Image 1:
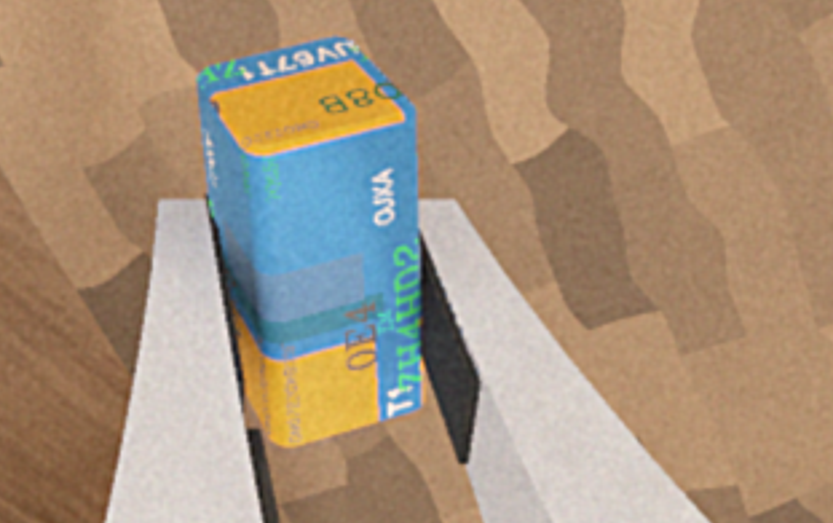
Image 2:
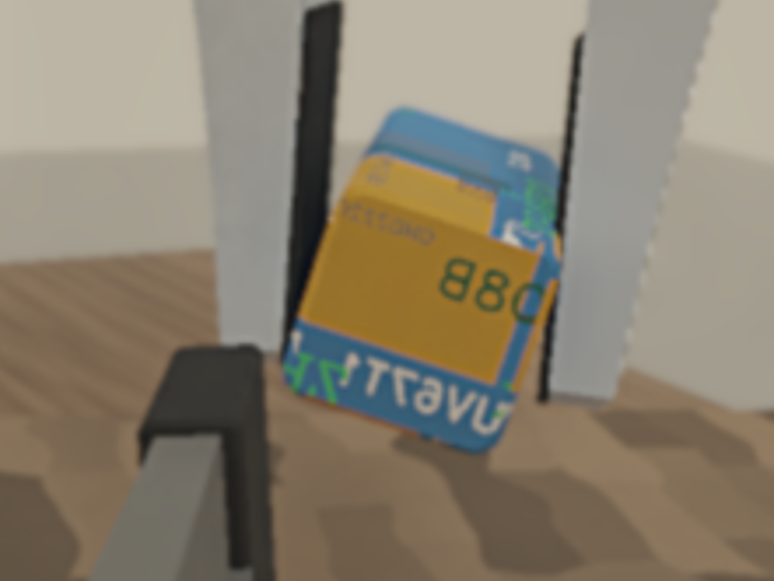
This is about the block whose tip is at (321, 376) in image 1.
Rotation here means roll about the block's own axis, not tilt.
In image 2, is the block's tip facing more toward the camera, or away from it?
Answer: Toward
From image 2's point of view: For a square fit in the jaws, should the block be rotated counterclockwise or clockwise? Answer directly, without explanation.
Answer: Counterclockwise
